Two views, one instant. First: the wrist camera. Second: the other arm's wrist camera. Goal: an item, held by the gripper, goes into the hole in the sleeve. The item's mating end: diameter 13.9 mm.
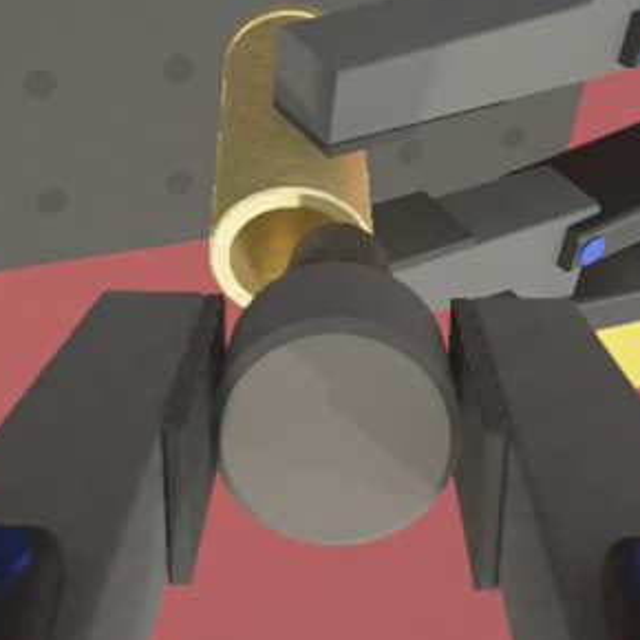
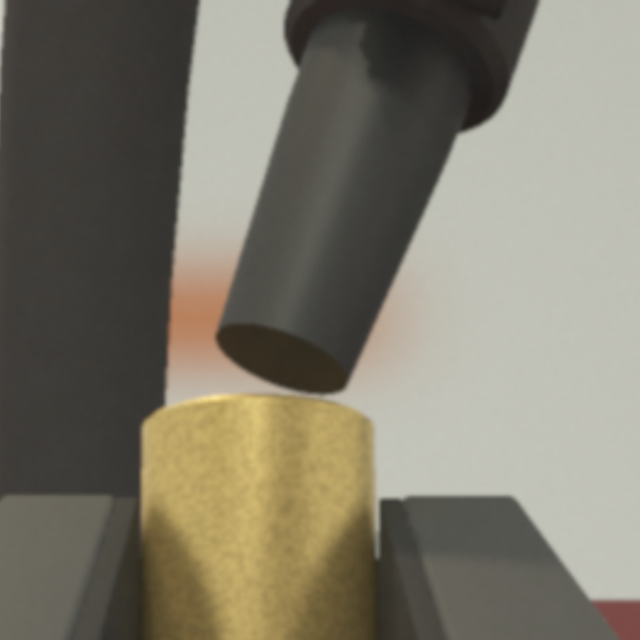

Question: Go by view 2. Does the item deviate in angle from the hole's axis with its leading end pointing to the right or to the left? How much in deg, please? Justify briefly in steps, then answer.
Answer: Leading end at (281, 360)
30 mm back along its center line: (401, 40)
If it were straight, that would be at (280, 3)
The difference has a component of 122.5 px to the right
At about 12.21 px/mm, that's 122.5 / 12.21 = 10.0 mm
Its tail end leans asin(10.0 / 30) = 19° that way, so its leading end points to the left
=> 19° left

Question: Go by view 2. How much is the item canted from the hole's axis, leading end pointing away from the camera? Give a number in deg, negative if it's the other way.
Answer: -5

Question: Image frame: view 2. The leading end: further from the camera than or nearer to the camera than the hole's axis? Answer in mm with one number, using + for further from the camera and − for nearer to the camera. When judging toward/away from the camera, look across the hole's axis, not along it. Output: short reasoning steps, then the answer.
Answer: View 2: leading end at (281, 360), hole at (258, 426)
View 1: leading end at (338, 270), hole at (292, 258)
Let g be the gap along the axis, d the offset away from view 2's camera, and s the offset to the right in view 2
s ≈ 1.8 mm
In view 2 it looks 5.1 mm out along the axis: 0.96 g - 0.27 d = 5.1
In view 1 it looks 5.1 mm across the axis (right is positive): -1.0 d + 0.1 s = 5.1
Solving: g = 3.9 mm, d = -4.9 mm
=> -4.9
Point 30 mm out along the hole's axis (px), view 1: (293, 451)
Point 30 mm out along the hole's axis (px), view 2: (258, 81)
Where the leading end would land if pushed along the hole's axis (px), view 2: (281, 409)
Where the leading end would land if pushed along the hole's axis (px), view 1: (337, 249)
